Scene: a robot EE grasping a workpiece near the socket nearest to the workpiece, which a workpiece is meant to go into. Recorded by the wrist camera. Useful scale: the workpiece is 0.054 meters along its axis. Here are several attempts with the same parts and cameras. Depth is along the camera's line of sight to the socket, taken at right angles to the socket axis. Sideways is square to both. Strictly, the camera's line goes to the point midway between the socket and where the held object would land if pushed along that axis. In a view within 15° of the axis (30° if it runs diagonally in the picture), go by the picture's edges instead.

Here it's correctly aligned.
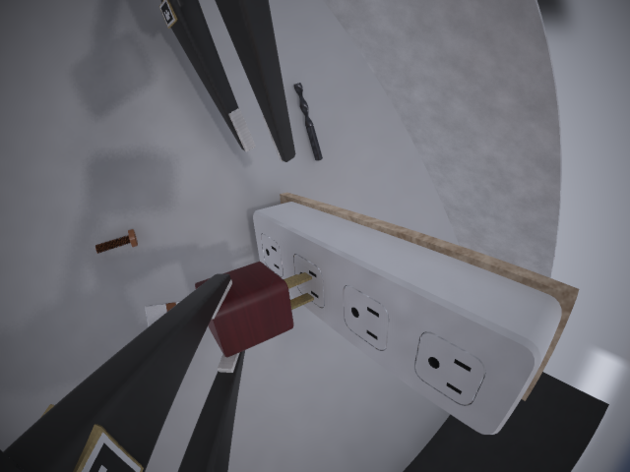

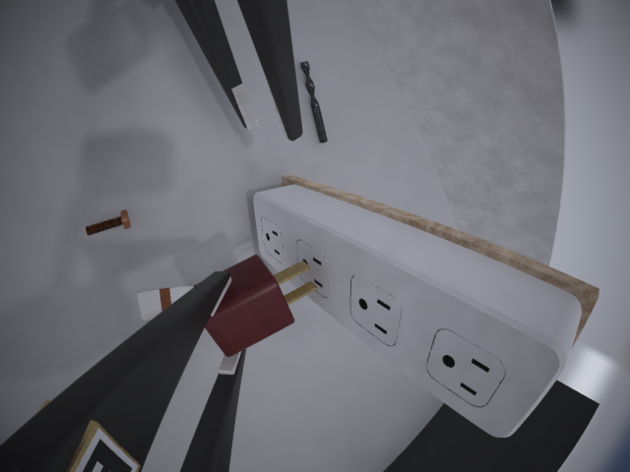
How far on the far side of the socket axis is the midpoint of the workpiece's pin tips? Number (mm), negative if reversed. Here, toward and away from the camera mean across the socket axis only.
0
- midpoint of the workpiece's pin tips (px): (306, 270)
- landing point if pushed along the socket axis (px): (311, 268)

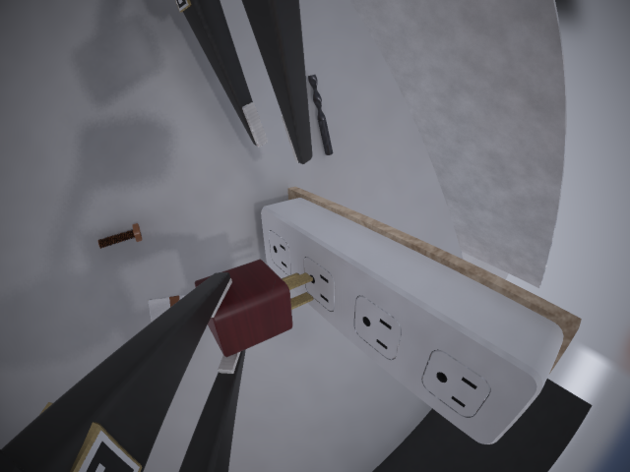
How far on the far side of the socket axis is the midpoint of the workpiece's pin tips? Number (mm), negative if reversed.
1
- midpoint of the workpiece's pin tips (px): (304, 281)
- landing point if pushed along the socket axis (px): (314, 277)

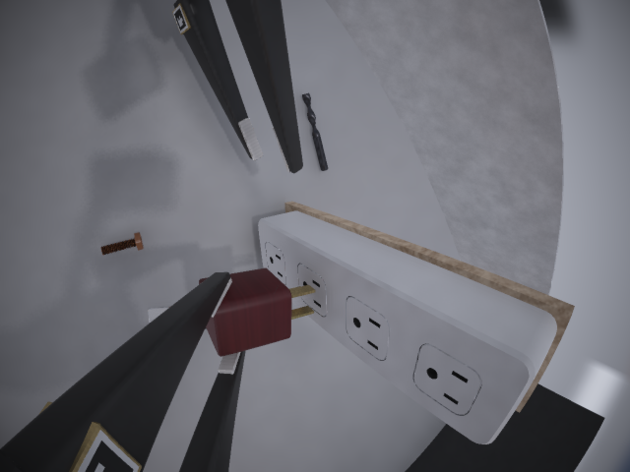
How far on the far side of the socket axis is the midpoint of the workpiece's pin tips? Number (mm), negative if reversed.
-1
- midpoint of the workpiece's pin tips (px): (307, 294)
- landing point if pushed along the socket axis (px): (313, 292)

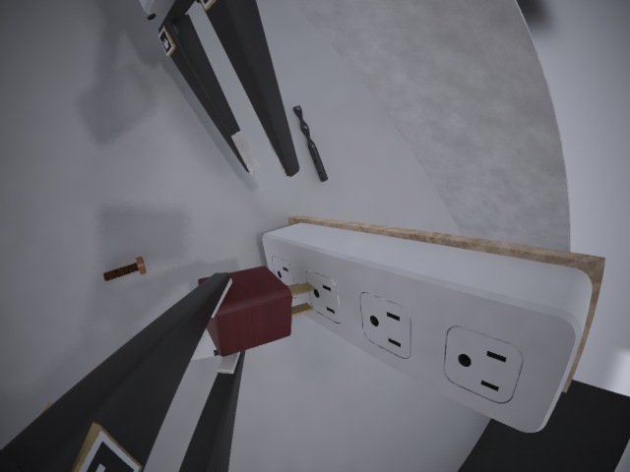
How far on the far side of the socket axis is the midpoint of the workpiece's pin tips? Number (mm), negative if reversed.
10
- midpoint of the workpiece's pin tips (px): (305, 291)
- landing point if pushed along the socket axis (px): (310, 289)
